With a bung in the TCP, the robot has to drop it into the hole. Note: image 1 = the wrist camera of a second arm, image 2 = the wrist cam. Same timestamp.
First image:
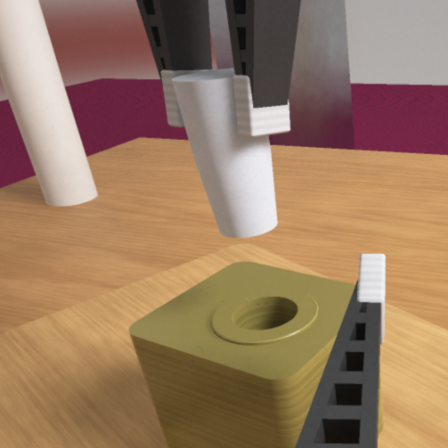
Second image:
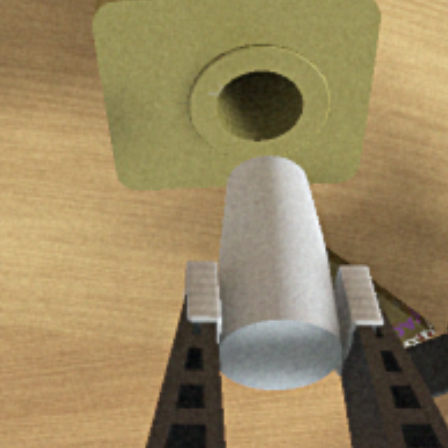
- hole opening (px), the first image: (265, 312)
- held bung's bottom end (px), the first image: (248, 226)
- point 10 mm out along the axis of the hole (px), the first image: (260, 286)
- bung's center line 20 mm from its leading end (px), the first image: (234, 162)
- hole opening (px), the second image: (259, 107)
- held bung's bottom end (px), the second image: (267, 186)
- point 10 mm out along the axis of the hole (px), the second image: (263, 131)
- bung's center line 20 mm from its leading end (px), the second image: (272, 255)
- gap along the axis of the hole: 30.4 mm
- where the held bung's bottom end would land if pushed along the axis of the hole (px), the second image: (254, 104)
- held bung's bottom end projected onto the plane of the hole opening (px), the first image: (263, 310)

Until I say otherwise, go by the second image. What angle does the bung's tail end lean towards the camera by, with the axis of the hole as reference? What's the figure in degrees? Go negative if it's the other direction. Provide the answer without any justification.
0

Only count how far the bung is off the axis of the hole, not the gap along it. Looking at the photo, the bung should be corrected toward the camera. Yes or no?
No

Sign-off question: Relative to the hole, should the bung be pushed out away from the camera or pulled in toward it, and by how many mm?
Out away from the camera, 1.1 mm

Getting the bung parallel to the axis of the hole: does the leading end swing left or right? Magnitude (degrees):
2 deg left

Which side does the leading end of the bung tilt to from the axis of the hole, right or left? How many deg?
2 deg right

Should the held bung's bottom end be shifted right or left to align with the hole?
right
